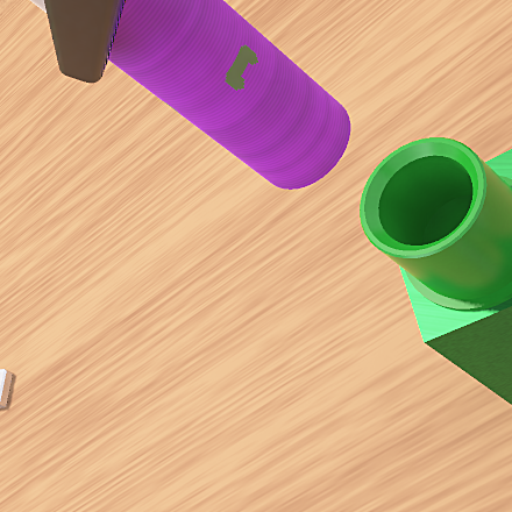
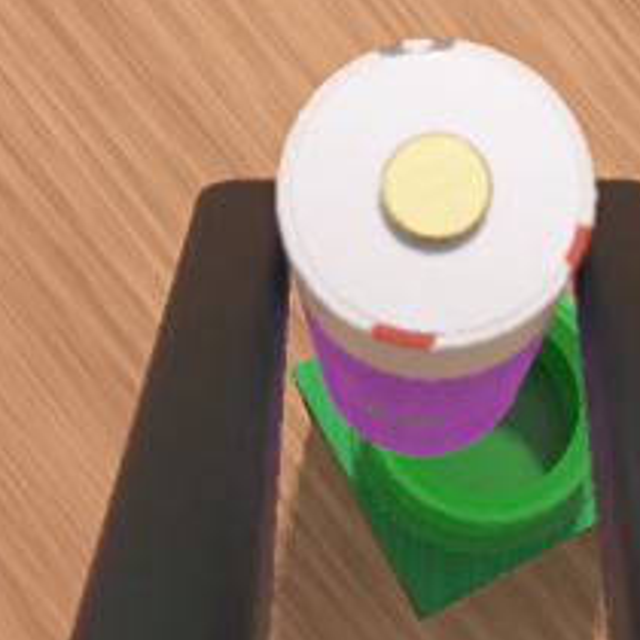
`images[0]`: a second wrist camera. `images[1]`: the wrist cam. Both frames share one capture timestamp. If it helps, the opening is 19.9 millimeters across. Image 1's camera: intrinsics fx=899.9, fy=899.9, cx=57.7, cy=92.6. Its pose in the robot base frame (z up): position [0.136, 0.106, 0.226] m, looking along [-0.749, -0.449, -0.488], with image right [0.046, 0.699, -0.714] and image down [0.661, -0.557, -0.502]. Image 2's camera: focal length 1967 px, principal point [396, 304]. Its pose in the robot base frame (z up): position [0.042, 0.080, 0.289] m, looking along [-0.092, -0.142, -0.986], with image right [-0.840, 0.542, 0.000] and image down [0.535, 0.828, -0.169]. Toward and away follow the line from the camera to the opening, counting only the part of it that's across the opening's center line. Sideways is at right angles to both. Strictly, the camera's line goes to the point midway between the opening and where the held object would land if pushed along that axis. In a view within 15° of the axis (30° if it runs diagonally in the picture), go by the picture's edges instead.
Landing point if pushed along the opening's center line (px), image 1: [412, 230]
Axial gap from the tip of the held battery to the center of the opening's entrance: 35.8 mm
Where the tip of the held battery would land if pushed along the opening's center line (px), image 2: [417, 402]

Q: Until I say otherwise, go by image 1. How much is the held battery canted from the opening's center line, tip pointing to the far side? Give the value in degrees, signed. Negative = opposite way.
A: 0
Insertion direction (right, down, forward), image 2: [0.00, 0.17, 0.99]
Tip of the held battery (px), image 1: [305, 143]
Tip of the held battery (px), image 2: [421, 354]
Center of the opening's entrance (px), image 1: [418, 195]
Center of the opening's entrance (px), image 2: [489, 400]

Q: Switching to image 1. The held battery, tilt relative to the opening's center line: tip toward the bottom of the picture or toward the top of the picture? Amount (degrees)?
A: 0 deg
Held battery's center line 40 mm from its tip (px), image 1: [154, 20]
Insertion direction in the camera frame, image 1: [0.71, 0.50, 0.49]
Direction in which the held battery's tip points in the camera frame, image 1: [0.71, 0.50, 0.49]
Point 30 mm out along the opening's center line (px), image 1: [333, 121]
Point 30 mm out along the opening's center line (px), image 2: [504, 361]
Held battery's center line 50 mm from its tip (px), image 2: [431, 243]

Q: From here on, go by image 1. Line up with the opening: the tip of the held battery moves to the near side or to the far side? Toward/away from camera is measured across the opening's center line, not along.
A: Far side

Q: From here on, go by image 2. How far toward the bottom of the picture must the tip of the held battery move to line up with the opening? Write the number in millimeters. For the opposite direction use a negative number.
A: -0.2
